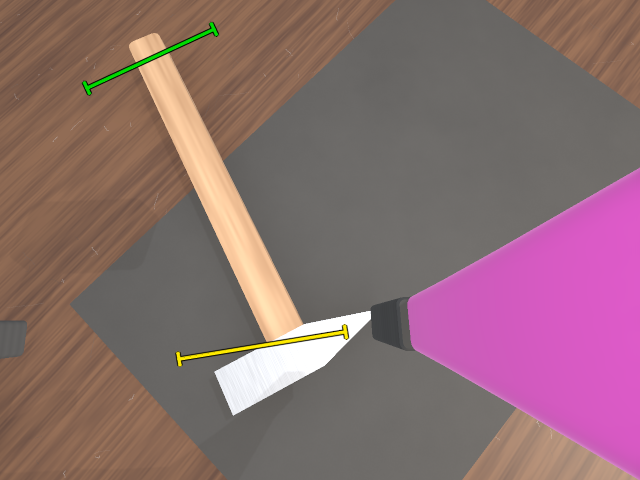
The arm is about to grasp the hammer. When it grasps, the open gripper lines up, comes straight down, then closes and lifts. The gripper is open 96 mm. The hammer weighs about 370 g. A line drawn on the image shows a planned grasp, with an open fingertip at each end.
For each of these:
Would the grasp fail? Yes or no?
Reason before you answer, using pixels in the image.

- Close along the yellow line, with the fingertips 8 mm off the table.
Open fingertips: [178, 359] and [345, 331]
Way in: a finger hits the hammer at [364, 325].
Answer: Yes
